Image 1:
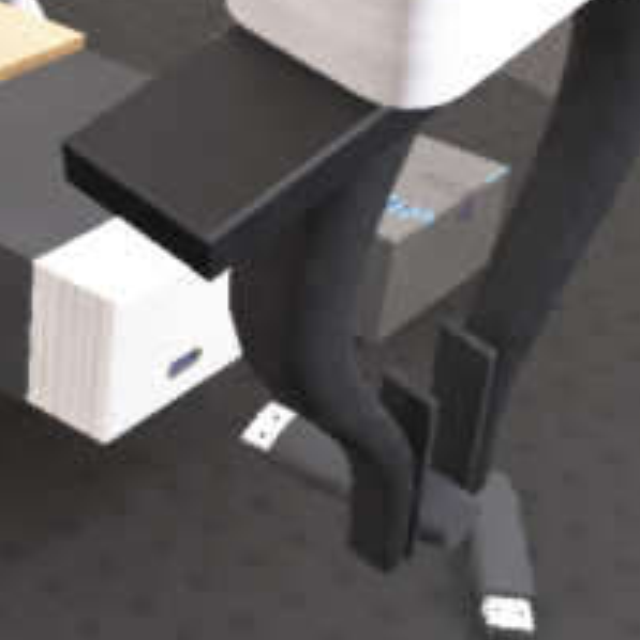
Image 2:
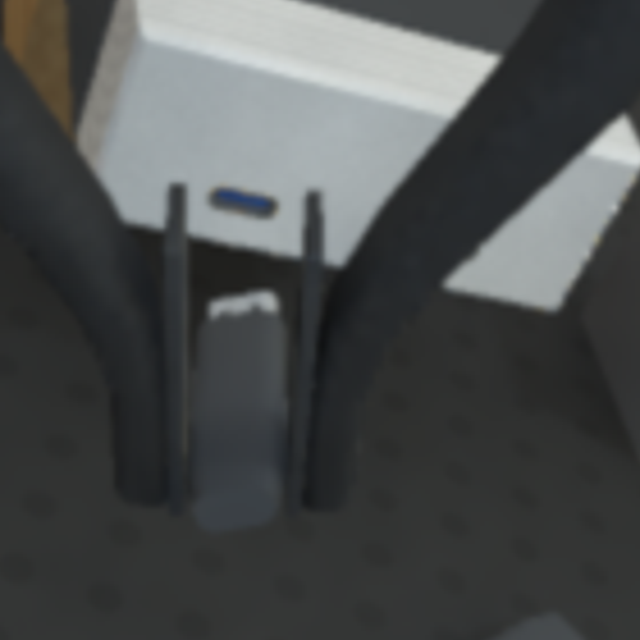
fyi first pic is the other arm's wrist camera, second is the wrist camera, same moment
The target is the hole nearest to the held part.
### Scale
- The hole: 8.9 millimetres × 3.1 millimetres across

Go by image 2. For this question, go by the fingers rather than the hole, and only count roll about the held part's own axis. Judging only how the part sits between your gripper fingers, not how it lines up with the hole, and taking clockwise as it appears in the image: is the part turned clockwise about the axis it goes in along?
No
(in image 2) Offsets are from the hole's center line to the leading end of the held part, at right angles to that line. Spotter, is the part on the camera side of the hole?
No
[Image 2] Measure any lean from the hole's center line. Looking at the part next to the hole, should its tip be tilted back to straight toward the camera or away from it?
Its tip should be tilted back toward the camera.
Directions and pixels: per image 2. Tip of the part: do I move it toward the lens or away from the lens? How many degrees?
Toward the lens, 13°
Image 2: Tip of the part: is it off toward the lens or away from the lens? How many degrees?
Away from the lens, 13°
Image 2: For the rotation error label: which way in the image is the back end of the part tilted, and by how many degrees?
Left, 5°
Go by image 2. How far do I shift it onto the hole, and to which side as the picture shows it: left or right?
2 mm to the right
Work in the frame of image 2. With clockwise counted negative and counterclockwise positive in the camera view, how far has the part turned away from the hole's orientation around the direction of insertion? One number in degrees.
+31°
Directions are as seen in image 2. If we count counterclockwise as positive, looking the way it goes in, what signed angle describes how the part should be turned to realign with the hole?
-31°
